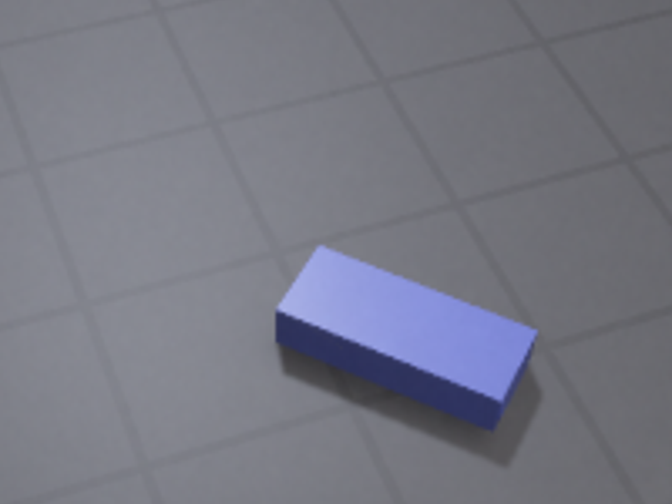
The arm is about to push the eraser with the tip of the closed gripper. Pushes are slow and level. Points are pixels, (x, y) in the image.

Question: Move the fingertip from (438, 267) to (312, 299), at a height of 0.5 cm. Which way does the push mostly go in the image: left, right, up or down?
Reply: left

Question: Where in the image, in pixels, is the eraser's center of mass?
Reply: (404, 336)

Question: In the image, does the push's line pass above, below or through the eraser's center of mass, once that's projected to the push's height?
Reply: Above it

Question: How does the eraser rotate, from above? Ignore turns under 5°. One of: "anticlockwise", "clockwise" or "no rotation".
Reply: anticlockwise
